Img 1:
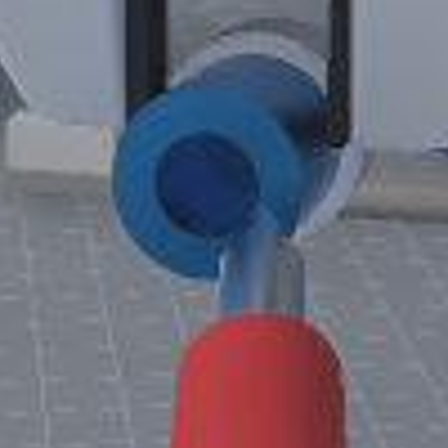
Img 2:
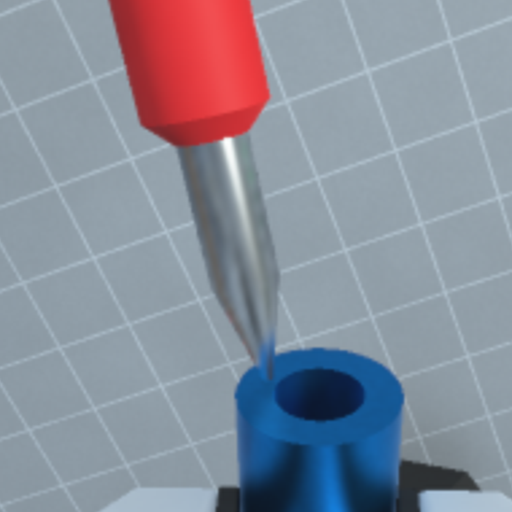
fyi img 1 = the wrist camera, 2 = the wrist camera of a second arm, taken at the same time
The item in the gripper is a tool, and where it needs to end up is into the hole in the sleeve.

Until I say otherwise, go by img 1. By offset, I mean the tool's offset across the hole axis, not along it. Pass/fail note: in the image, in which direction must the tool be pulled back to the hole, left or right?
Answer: Left
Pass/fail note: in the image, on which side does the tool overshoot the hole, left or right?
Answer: Right
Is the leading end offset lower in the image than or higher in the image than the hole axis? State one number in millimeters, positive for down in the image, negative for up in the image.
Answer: 1
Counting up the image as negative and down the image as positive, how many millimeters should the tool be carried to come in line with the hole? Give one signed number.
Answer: -1 mm
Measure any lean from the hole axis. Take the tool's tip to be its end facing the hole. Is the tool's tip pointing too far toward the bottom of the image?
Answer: No
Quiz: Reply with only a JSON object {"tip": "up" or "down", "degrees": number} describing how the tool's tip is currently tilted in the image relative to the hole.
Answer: {"tip": "up", "degrees": 14}
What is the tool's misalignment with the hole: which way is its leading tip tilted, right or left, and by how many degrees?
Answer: Left, 12 degrees
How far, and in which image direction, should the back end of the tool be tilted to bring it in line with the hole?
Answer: 12° to the left
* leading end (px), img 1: [263, 210]
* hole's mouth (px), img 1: [206, 185]
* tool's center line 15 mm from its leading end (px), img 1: [261, 323]
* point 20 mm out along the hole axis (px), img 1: [123, 259]
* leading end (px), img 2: [268, 378]
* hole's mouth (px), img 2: [319, 393]
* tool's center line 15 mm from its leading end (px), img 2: [226, 199]
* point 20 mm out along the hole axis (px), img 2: [322, 162]
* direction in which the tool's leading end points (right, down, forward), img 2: [0.19, 0.91, 0.37]
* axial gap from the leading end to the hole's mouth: 1 mm
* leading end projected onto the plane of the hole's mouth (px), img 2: [268, 384]
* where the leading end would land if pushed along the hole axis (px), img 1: [265, 208]
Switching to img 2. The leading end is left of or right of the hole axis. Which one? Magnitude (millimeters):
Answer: 4 mm left
